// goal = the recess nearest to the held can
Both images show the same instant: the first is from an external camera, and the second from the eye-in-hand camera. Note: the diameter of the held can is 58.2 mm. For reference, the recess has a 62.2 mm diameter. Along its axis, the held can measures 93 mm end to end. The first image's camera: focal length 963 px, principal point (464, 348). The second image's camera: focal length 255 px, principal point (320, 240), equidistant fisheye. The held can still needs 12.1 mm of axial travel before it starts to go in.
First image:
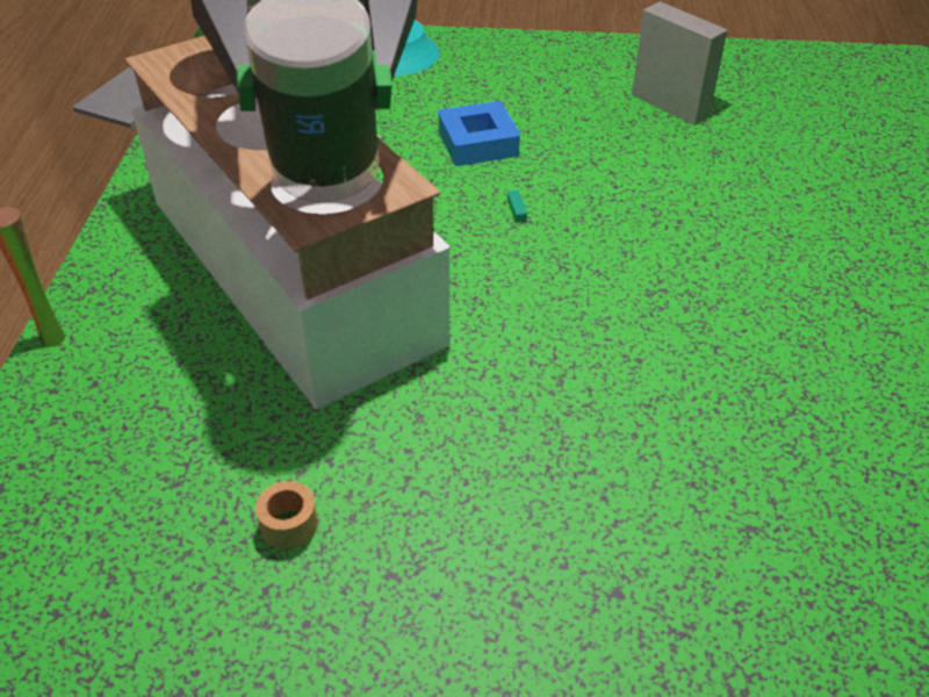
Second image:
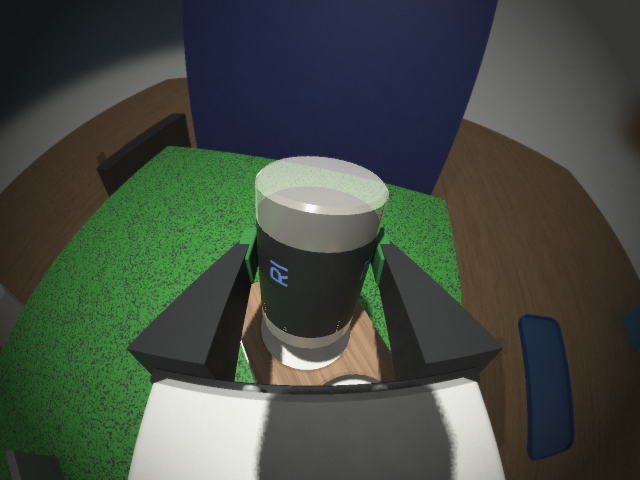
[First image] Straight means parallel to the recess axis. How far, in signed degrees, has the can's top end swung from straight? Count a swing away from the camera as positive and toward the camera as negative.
-11°
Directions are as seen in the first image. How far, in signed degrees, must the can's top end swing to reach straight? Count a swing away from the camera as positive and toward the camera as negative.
+11°
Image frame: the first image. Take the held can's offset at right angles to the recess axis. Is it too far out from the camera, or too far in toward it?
Too far in toward the camera, 5.4 mm.
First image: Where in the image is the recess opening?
(327, 177)
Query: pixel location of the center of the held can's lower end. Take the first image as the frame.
(325, 164)
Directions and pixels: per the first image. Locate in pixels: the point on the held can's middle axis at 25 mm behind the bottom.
(320, 130)
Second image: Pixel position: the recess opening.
(306, 325)
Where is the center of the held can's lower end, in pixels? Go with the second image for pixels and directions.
(307, 311)
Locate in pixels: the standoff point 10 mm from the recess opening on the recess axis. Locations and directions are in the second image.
(306, 319)
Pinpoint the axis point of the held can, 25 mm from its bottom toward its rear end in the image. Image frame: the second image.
(310, 285)
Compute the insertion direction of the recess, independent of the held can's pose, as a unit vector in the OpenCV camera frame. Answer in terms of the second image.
[-0.10, 0.67, 0.74]
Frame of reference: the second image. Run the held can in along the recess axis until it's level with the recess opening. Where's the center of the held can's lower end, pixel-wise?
(306, 318)
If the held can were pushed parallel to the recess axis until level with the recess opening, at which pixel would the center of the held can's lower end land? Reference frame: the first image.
(327, 183)
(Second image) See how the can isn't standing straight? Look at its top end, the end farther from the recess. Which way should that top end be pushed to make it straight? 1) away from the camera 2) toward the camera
2
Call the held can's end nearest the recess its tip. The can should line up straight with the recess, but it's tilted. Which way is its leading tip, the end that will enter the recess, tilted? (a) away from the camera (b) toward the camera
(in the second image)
b
